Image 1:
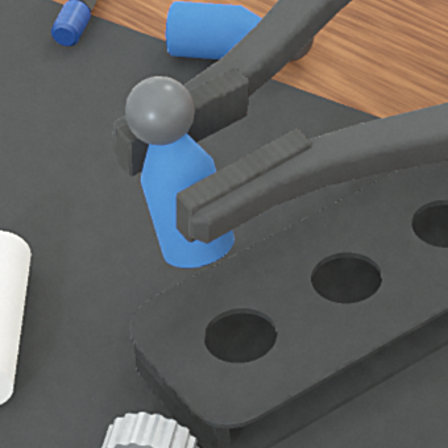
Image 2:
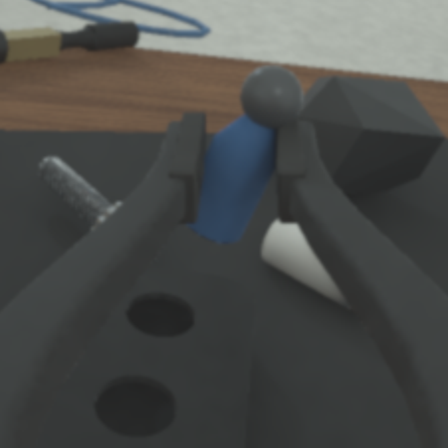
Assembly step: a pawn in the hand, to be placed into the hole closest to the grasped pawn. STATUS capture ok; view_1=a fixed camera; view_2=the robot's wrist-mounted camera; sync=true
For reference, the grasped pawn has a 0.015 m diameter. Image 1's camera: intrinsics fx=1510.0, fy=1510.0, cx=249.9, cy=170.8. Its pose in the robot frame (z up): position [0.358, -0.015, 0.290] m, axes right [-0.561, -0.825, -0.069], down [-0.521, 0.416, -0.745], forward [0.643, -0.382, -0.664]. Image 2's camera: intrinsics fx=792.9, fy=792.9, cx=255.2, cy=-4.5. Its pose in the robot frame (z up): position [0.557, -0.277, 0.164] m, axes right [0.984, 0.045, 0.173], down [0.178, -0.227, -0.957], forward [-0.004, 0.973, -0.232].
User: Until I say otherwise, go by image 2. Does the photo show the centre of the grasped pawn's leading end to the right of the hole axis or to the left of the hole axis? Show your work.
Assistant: Leading end at [210, 222], hole at [161, 313]
Gap along the axis ≈ 22.5 mm
Pushed straight in, it lands at [194, 310]
Its miss has a component of 32.4 px to the right
Scale that way ≈ 4.42 px/mm
Offset = 32.4 / 4.42 = 7.3 mm
So: Right
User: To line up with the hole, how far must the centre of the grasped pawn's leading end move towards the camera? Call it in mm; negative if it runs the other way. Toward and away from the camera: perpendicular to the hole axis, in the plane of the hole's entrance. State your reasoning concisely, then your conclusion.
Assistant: Image 2: leading end at [210, 222], hole at [161, 313]
Image 1: leading end at [199, 248], hole at [240, 335]
Let g be the gap along the axis, d the offset away from image 2's camera, and s the offset to the right in image 2
s ≈ 7.3 mm
In image 2 it looks 19.9 mm out along the axis: 0.81 g + 0.59 d - 0.01 s = 19.9
In image 1 it looks 18.6 mm out along the axis: 0.67 g - 0.38 d + 0.63 s = 18.6
Solving: g = 22.5 mm, d = 2.9 mm
So: +2.9
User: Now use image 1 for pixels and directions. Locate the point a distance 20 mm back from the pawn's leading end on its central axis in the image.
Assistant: [175, 165]
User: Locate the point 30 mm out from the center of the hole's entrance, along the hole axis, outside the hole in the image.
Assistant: [229, 234]
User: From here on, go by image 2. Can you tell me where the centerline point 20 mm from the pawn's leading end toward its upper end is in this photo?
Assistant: [247, 146]
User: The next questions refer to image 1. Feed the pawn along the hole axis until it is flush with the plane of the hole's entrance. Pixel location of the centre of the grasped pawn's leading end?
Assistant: [208, 322]
